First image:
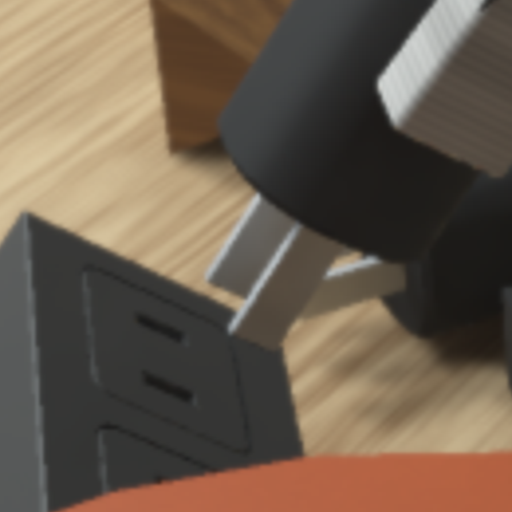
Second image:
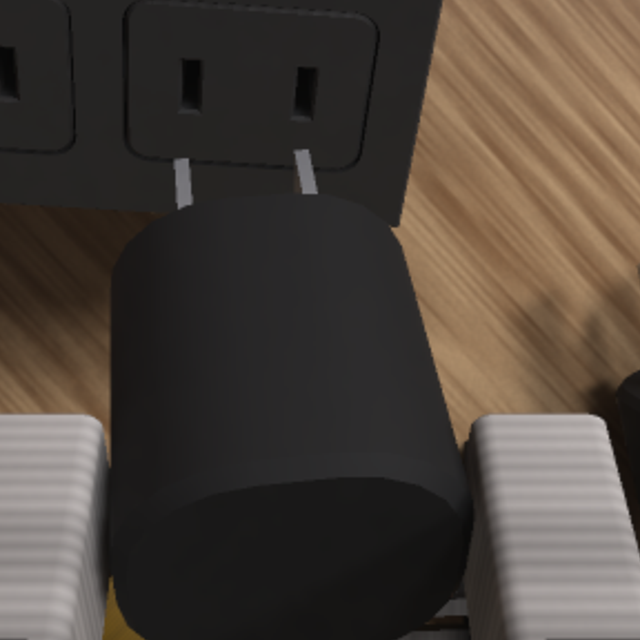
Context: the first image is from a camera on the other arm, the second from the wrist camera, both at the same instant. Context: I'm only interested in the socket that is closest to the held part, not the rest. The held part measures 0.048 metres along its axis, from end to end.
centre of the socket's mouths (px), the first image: (165, 358)
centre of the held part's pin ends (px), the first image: (238, 315)
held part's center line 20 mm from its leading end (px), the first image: (325, 180)
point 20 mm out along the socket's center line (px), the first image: (255, 234)
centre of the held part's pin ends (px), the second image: (242, 174)
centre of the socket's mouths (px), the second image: (247, 90)
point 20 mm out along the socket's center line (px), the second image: (241, 211)
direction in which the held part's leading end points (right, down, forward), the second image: [-0.12, -0.63, 0.77]
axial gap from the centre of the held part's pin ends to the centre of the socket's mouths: 9.4 mm
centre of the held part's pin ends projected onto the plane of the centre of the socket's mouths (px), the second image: (244, 121)
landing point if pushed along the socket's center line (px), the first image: (196, 372)
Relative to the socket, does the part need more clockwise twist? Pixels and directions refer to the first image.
Yes.
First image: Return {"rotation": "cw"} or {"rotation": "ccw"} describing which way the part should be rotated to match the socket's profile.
{"rotation": "cw"}
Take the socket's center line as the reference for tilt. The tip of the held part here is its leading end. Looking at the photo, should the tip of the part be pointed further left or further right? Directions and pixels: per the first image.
It should be pointed further left.
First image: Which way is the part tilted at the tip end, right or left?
Right
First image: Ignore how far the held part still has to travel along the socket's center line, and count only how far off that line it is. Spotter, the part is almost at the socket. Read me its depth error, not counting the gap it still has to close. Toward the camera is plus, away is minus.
-1.7 mm
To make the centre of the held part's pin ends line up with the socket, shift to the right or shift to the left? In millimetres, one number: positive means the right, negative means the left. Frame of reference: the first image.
-4.0
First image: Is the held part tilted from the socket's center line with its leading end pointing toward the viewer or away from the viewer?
toward
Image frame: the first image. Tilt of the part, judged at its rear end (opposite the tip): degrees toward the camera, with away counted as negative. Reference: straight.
-6°
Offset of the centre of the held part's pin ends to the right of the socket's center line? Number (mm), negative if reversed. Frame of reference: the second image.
-0.1
